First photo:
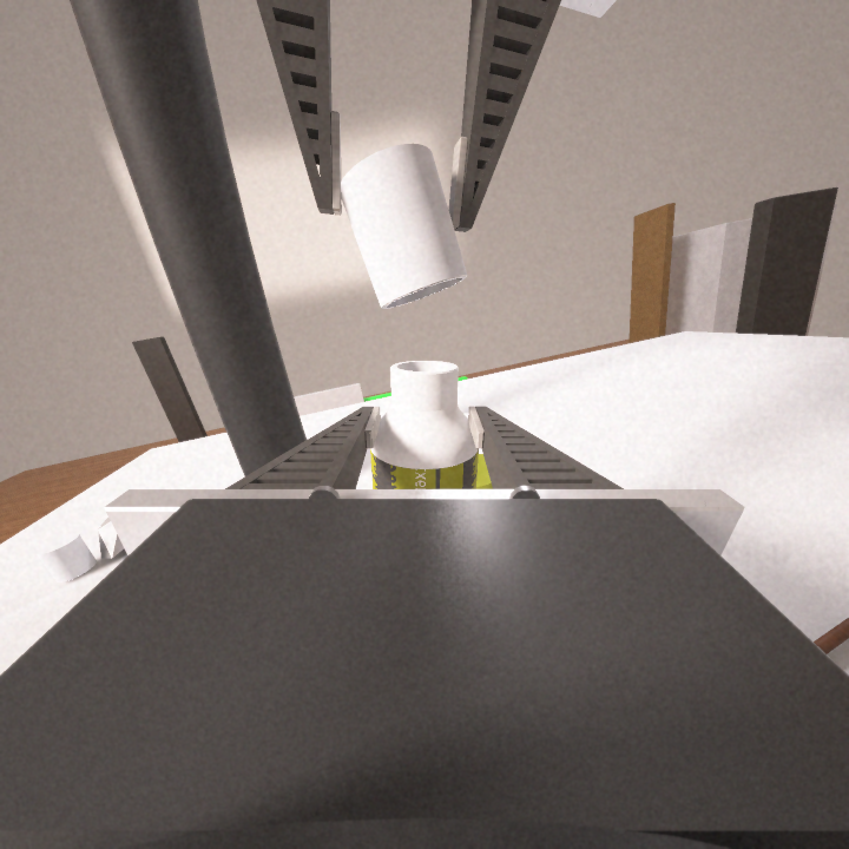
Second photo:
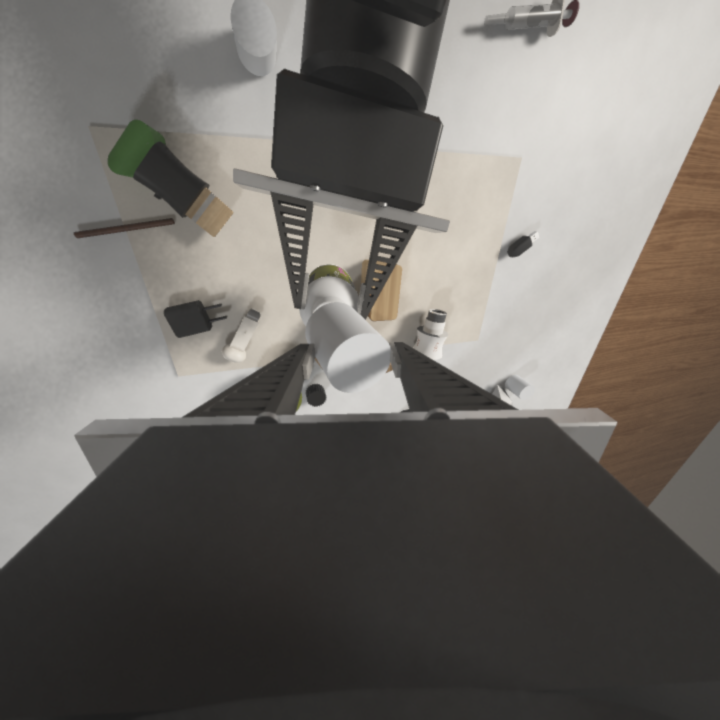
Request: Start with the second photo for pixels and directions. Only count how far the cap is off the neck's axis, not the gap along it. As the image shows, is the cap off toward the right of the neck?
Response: Yes

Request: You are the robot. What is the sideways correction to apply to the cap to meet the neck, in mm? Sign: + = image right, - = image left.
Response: -0.9 mm

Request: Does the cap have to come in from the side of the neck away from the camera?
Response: No

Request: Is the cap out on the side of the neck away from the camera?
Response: No

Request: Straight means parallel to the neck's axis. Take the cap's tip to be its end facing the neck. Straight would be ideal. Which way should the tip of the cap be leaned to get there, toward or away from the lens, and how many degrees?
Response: Away from the lens, 8°

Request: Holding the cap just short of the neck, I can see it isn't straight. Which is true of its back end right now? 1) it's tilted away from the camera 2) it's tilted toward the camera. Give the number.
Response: 1

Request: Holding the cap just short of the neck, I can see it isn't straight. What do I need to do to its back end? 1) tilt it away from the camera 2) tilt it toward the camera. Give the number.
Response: 2

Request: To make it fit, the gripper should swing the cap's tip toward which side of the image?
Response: Right

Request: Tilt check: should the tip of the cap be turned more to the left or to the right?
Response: right

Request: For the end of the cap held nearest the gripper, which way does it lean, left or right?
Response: right
